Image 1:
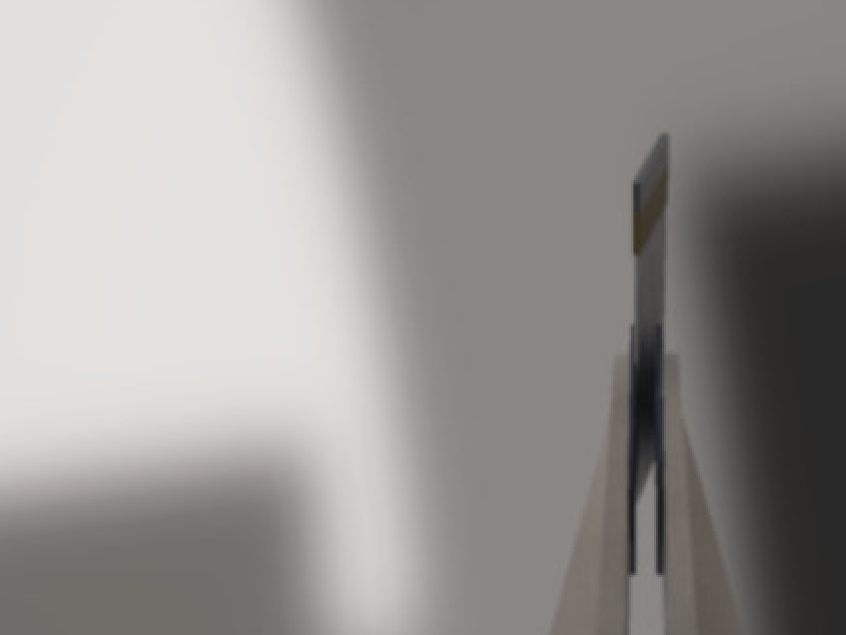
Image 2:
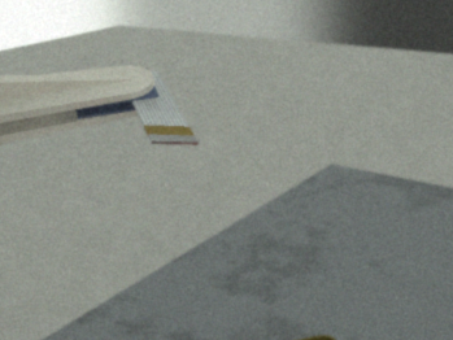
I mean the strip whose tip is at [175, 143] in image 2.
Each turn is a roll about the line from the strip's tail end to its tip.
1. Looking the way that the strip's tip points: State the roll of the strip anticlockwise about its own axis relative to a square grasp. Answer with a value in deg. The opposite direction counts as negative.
14
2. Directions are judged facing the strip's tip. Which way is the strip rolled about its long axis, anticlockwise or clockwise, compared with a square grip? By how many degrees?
Clockwise, 14°
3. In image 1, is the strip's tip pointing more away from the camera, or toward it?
Toward
